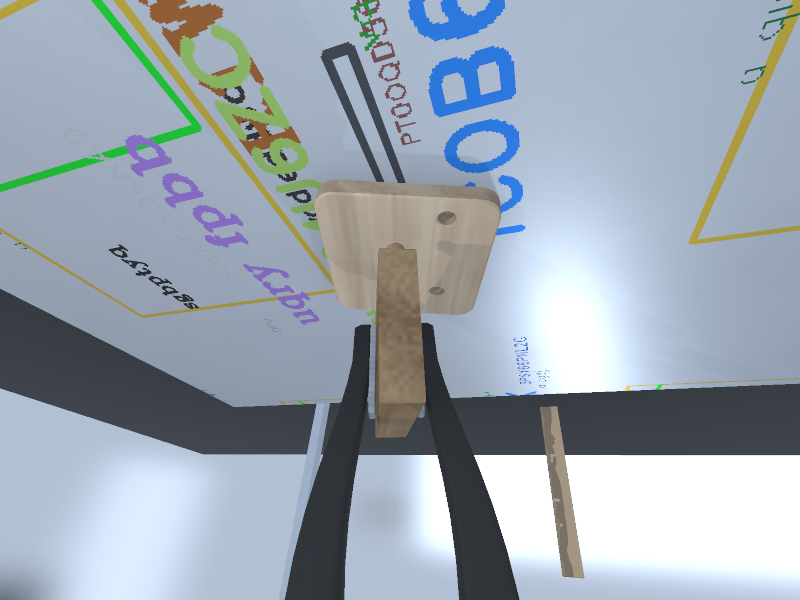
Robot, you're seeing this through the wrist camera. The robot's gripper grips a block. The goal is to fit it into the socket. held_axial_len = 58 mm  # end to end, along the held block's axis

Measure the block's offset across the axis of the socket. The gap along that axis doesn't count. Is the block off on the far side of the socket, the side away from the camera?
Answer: Yes
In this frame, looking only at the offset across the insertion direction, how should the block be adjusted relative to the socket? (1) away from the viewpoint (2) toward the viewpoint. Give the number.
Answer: 2
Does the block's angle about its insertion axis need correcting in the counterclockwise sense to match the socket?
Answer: Yes.
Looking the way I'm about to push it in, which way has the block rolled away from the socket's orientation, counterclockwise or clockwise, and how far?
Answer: Clockwise, 4°.
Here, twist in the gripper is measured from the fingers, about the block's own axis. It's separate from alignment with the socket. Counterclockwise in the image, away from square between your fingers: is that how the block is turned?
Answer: No
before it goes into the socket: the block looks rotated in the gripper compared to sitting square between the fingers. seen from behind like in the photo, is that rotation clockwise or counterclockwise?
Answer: clockwise
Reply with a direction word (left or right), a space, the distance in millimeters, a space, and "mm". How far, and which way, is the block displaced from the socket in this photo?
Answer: left 20.2 mm
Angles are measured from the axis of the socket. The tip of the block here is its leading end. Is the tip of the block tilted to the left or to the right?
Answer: The tip is tilted to the left.
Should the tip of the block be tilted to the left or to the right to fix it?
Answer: The tip should be tilted to the right.
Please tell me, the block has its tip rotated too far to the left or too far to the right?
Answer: Too far to the left.
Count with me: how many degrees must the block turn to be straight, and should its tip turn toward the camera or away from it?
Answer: 6 degrees, away from the camera.
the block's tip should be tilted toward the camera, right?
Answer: no
